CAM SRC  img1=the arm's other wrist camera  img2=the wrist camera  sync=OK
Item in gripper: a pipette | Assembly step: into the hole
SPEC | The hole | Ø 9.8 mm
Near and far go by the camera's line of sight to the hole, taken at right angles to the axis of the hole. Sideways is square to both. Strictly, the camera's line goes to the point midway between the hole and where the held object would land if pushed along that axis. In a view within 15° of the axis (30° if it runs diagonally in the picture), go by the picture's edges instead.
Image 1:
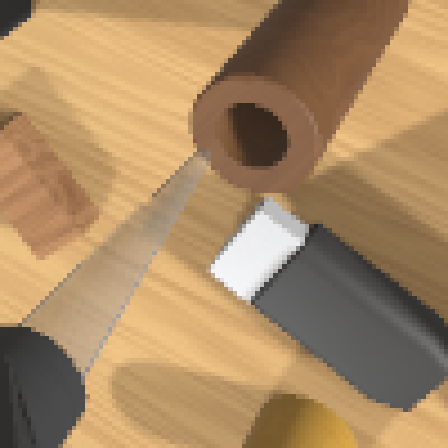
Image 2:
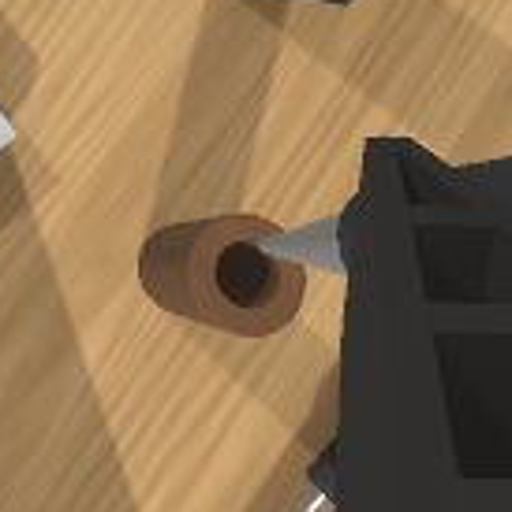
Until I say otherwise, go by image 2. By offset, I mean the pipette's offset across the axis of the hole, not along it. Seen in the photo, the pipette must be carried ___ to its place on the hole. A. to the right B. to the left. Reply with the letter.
B

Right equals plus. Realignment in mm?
-1.1 mm

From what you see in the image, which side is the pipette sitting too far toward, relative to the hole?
The right

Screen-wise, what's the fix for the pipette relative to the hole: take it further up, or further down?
Take it further down on the screen.
